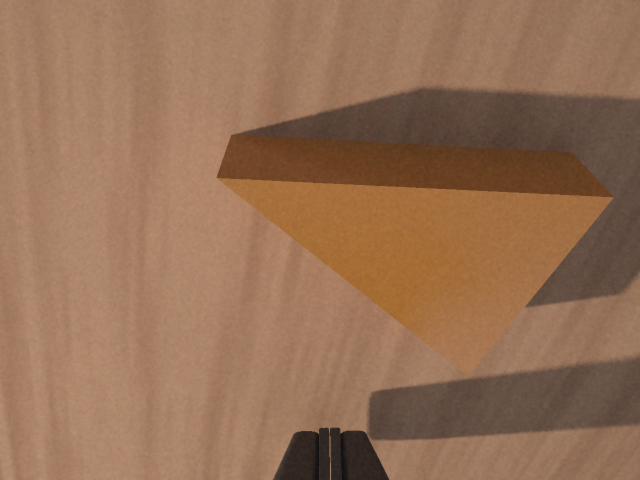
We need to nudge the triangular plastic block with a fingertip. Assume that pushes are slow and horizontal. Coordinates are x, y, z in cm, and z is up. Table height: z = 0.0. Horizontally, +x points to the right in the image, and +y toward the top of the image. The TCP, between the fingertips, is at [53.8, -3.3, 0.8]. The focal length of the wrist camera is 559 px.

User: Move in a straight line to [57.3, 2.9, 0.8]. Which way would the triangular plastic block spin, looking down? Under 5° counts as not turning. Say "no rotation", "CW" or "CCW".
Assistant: CCW

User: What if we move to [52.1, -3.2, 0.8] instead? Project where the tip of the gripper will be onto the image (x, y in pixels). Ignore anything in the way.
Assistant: [254, 450]
